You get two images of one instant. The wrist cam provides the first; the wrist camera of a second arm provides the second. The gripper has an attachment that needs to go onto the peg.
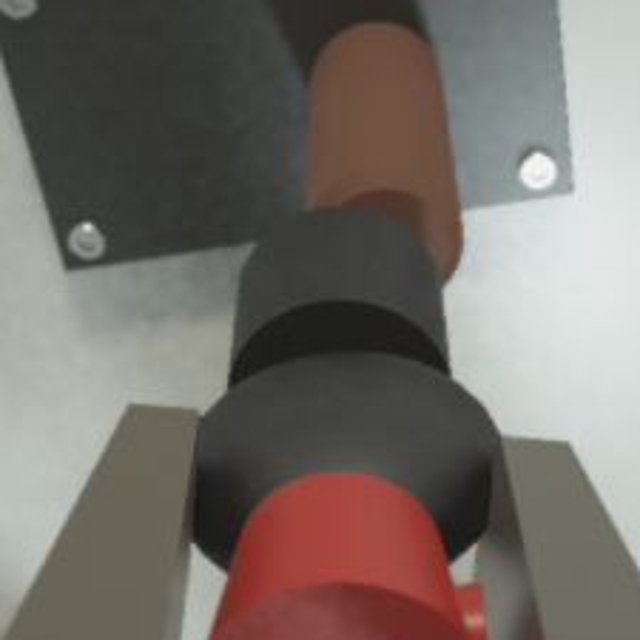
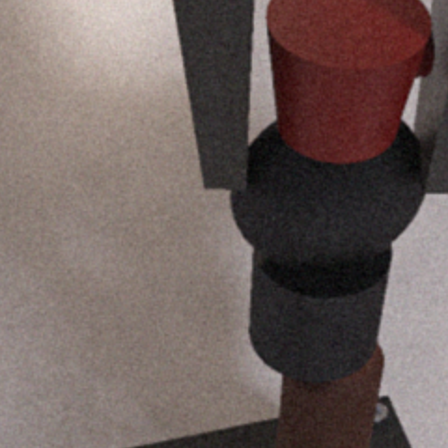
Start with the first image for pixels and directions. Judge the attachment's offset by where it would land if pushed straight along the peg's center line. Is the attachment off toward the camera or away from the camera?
away from the camera

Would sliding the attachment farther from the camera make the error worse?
Yes

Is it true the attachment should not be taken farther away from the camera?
Yes

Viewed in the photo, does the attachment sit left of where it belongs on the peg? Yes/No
Yes
